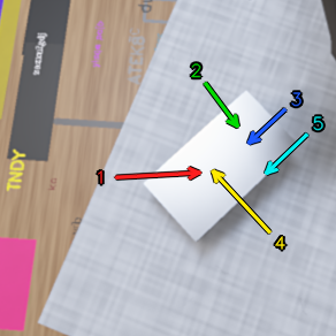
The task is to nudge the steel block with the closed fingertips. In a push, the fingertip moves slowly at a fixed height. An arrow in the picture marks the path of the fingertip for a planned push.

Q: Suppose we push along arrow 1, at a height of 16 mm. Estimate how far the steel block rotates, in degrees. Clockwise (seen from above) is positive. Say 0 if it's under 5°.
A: -25
